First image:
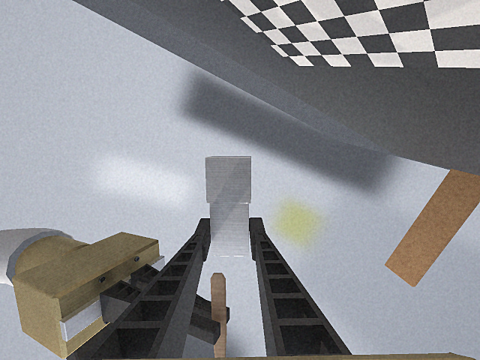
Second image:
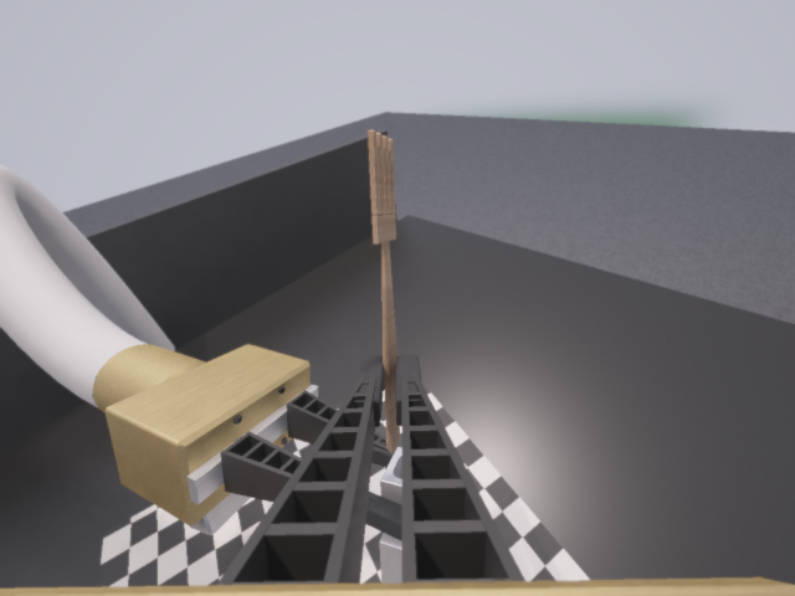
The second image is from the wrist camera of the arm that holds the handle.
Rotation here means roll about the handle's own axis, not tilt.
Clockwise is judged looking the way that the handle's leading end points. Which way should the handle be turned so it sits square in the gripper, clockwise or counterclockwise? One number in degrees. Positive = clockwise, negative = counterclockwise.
-20
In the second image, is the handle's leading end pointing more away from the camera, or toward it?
Away
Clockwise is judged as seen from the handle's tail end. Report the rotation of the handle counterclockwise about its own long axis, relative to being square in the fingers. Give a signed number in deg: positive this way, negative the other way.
-20
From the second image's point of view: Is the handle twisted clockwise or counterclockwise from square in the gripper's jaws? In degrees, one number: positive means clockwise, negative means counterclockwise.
20
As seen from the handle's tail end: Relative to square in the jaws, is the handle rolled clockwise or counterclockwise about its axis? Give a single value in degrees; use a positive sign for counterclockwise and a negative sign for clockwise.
-20
